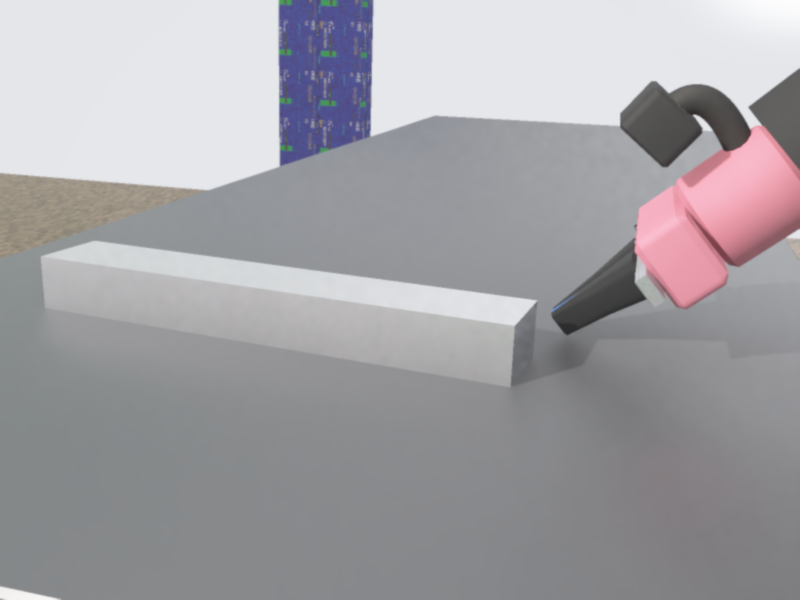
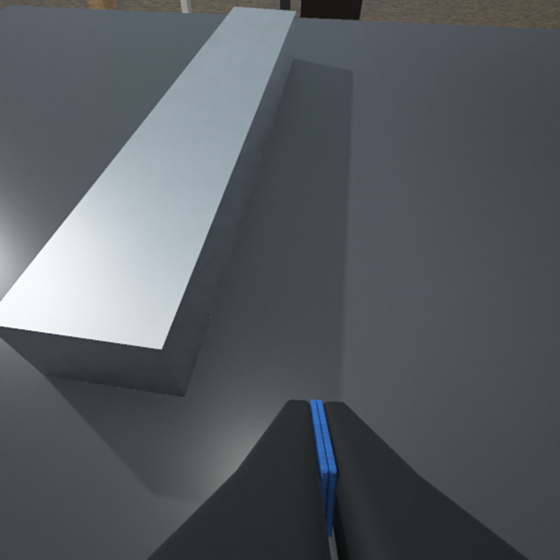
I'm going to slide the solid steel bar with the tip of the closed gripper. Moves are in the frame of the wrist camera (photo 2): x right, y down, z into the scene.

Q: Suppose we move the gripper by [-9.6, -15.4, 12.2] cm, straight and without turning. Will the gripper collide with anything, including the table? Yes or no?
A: Yes
